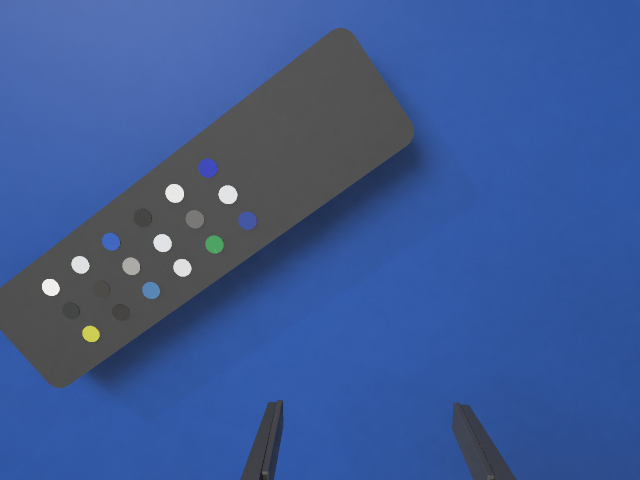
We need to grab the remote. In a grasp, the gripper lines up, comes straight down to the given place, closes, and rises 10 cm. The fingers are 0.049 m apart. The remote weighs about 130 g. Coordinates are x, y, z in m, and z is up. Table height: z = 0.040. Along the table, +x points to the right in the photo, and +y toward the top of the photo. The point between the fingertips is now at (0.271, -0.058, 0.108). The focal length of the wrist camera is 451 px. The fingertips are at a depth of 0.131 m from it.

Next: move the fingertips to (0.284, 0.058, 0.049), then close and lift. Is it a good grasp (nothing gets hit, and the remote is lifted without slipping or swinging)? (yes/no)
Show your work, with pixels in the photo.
Open fingertips: (329, 35) and (465, 34)
Their height above the table: 0.009 m
Way in: a finger hits the remote at (325, 42).
Answer: no

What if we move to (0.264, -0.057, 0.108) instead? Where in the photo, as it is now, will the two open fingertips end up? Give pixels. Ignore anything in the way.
(257, 411) and (426, 413)

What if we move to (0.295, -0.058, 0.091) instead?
(360, 383) and (511, 384)
